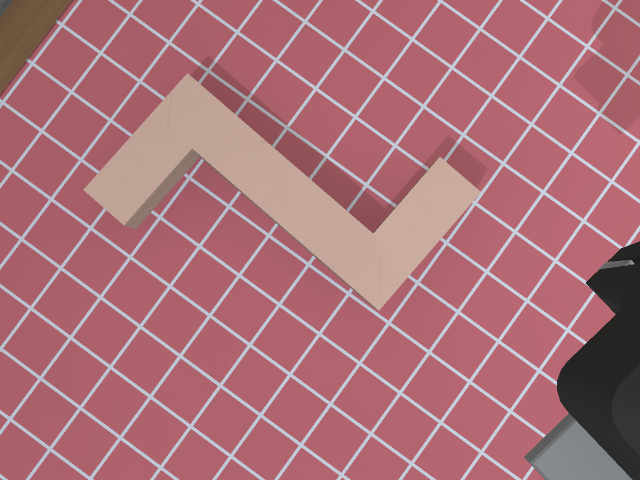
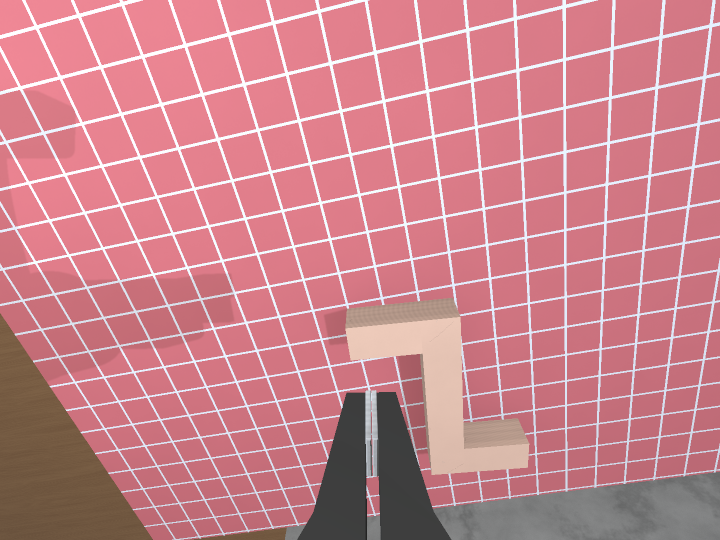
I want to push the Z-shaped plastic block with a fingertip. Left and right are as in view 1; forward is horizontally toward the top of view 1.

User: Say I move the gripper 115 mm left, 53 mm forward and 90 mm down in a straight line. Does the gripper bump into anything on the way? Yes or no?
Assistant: No
